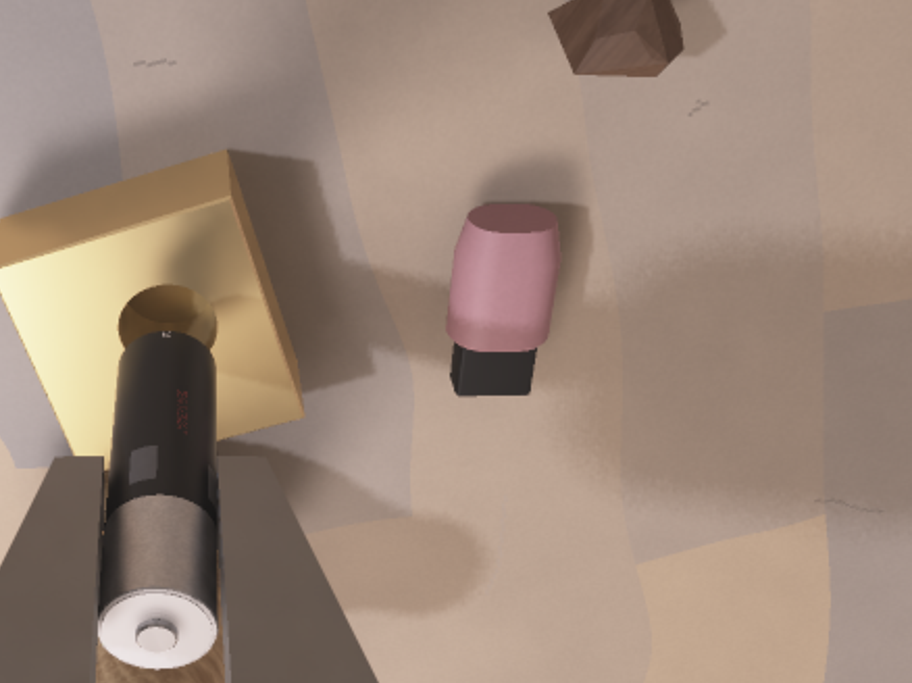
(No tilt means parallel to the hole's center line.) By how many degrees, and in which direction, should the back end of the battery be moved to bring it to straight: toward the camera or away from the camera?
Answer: 5°, toward the camera

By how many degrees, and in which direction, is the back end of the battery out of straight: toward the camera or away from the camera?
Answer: 5°, away from the camera
